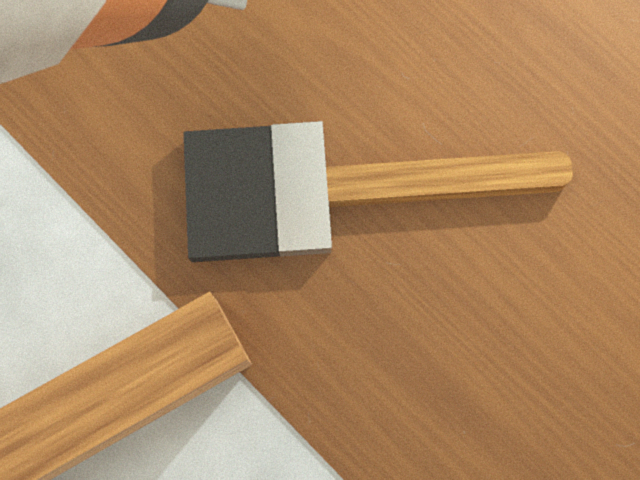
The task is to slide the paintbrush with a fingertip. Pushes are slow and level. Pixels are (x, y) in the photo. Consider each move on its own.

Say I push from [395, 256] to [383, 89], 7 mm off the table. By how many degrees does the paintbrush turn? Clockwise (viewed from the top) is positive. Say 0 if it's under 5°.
-43

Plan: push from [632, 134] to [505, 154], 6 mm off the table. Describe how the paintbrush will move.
It slides along with almost no turn.
